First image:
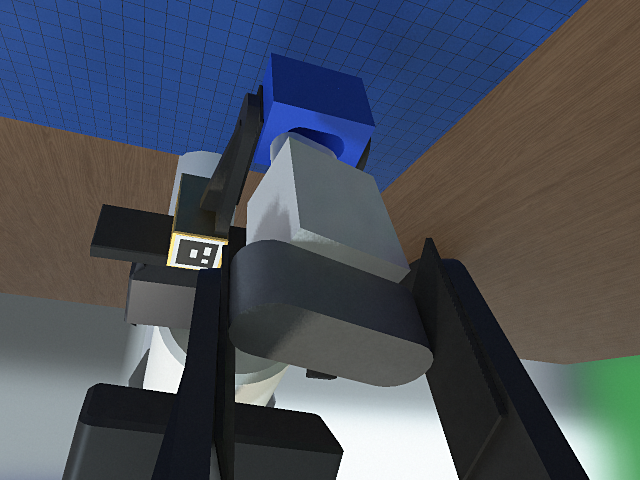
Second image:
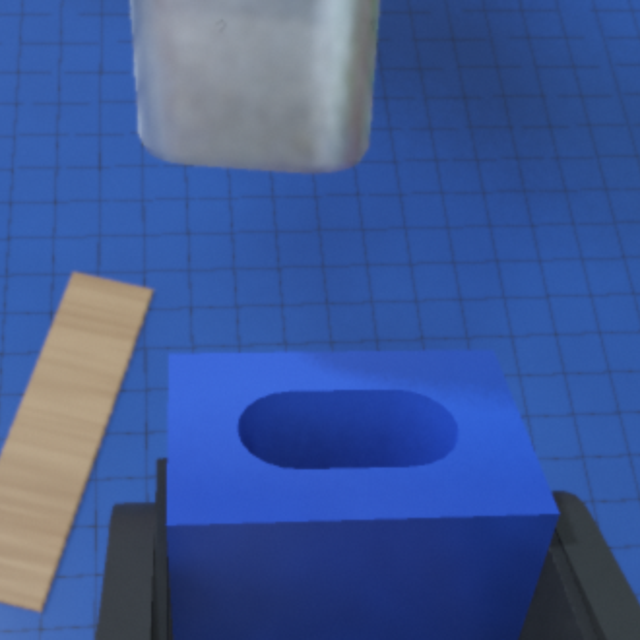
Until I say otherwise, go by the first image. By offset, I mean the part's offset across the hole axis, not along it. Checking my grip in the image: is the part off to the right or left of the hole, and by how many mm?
Left, 2.7 mm
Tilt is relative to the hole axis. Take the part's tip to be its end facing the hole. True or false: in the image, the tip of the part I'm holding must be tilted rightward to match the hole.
True
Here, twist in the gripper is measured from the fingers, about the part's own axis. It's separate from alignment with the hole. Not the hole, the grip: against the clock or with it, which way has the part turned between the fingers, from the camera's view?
with
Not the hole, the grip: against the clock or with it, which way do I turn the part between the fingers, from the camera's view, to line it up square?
against
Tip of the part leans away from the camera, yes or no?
Yes
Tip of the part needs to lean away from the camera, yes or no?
No
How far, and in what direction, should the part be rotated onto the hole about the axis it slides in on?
13 degrees counterclockwise
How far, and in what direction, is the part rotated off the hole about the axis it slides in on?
13 degrees clockwise
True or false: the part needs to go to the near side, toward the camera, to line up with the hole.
False
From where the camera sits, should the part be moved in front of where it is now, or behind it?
behind
